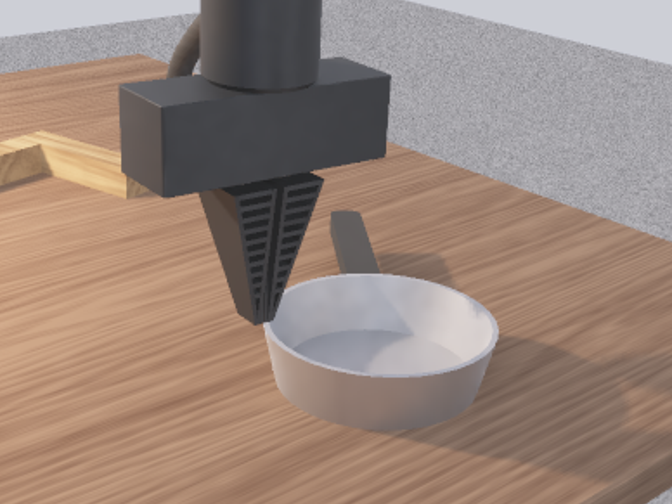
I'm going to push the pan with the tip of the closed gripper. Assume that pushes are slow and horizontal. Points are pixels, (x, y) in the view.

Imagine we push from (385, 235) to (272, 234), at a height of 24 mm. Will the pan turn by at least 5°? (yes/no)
yes
